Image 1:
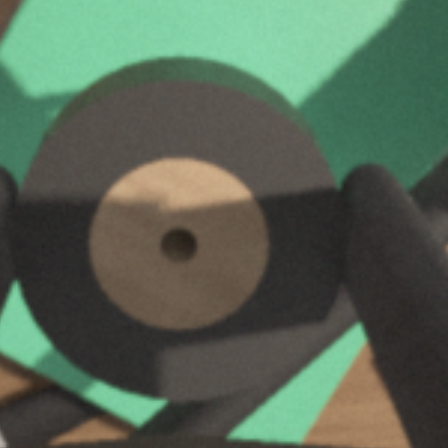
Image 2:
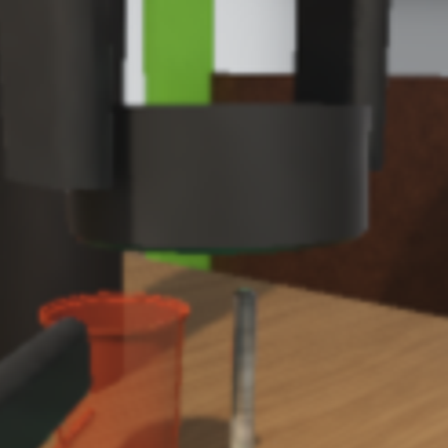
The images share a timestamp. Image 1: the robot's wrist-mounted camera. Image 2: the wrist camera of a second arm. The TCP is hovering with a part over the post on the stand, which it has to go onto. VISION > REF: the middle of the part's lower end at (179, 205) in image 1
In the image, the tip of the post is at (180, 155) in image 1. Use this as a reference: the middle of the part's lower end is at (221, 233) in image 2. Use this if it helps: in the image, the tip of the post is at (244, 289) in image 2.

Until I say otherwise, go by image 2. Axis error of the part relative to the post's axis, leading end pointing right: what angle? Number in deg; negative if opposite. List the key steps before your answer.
Leading end at (221, 233)
10 mm back along its center line: (219, 158)
If it were straight, that would be at (221, 158)
The difference has a component of 1.8 px left
At about 7.59 px/mm, that's 1.8 / 7.59 = 0.2 mm
Its back end leans asin(0.2 / 10) = 1° that way, so its leading end points right
Final answer: 1
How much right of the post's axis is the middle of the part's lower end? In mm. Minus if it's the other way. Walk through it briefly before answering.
Leading end at (221, 233), post at (244, 289)
Gap along the axis ≈ 6.9 mm
Pushed straight on, it lands at (220, 282)
Its miss has a component of 23.8 px left
Scale that way ≈ 7.44 px/mm
Offset = 23.8 / 7.44 = 3.2 mm
Final answer: -3.2
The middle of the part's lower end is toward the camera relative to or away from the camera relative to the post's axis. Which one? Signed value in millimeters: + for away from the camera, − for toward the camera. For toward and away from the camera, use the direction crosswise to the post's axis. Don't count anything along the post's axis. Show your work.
Leading end at (221, 233), post at (244, 289)
Gap along the axis ≈ 6.9 mm
Pushed straight on, it lands at (220, 282)
Its miss has a component of 6.5 px away from the camera
Scale that way ≈ 1.62 px/mm
Offset = 6.5 / 1.62 = 4.0 mm
Final answer: 4.0
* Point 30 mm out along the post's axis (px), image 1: (181, 211)
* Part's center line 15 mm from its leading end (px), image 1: (179, 241)
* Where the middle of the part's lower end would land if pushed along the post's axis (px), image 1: (179, 193)
